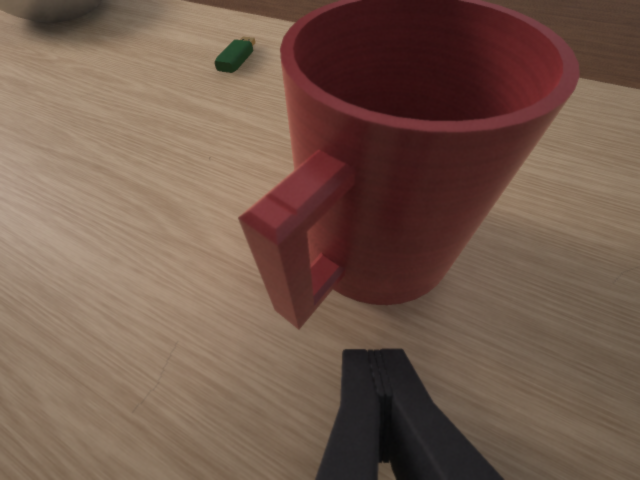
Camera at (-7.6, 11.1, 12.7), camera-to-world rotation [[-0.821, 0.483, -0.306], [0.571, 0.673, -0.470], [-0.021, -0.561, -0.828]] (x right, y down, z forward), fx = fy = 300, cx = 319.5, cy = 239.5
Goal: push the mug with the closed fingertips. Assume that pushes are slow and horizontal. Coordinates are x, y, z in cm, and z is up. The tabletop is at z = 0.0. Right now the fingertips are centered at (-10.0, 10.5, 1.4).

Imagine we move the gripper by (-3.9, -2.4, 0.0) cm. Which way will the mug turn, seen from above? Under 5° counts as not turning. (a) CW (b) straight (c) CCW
c

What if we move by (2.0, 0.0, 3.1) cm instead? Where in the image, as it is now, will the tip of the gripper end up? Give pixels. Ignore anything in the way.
(323, 409)

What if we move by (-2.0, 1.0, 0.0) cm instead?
(434, 369)

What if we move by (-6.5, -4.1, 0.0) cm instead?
(420, 217)

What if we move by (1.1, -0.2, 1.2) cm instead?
(345, 390)
